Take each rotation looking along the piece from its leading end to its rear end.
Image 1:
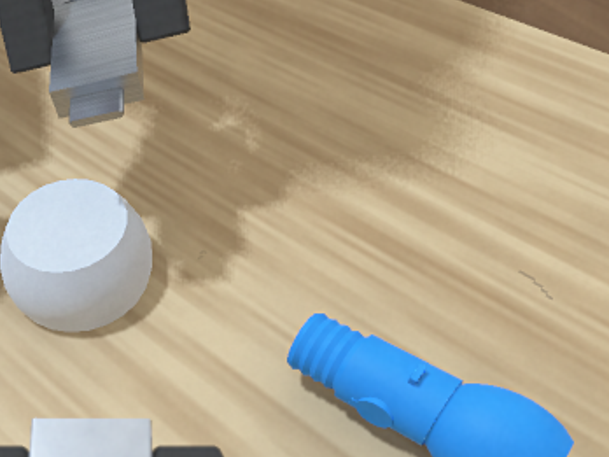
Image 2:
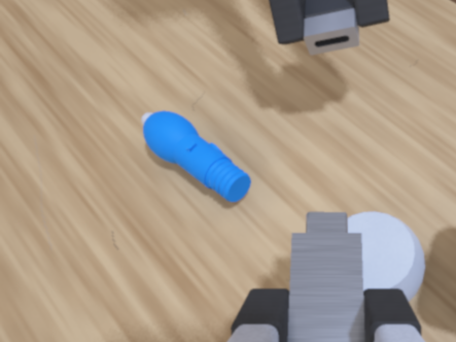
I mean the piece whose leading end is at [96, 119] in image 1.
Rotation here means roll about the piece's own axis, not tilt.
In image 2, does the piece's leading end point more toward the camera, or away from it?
away
